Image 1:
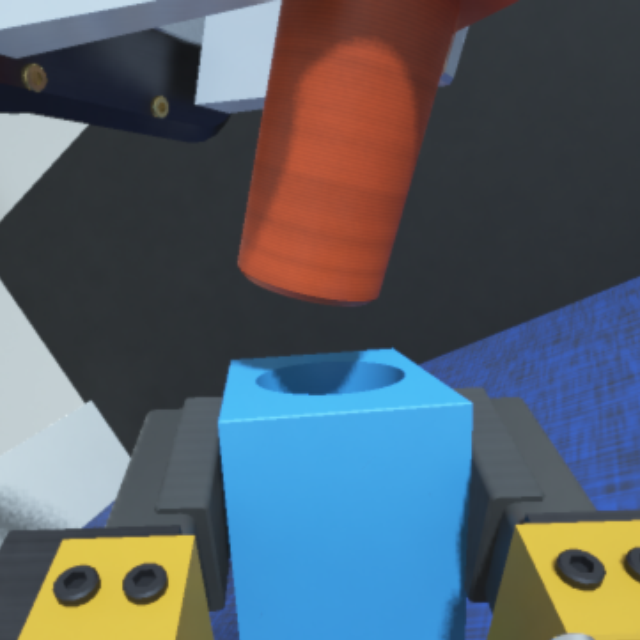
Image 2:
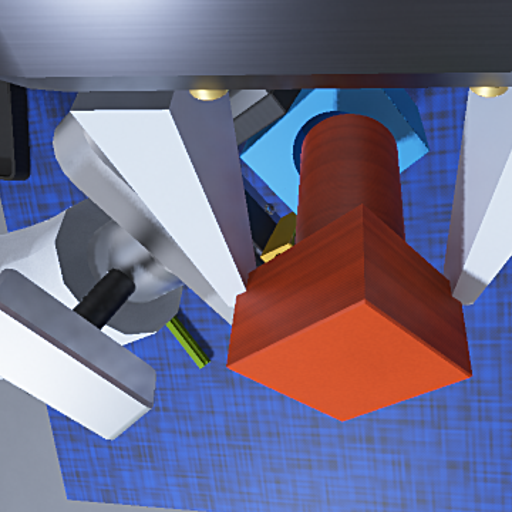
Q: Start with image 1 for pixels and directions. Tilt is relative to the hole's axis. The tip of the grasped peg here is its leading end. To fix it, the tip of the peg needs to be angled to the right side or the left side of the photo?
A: It needs to be angled to the right side.
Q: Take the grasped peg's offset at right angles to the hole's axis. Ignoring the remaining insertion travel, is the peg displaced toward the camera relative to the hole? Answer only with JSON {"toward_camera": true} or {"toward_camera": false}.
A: {"toward_camera": false}
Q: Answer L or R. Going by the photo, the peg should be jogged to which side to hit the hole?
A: R
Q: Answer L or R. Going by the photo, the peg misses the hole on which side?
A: L
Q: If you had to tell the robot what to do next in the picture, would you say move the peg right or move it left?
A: I'd say move it right.
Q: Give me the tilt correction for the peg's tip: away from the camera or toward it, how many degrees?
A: Toward the camera, 10°
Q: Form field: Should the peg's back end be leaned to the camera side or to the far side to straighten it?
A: The back end should be leaned 10° to the far side.
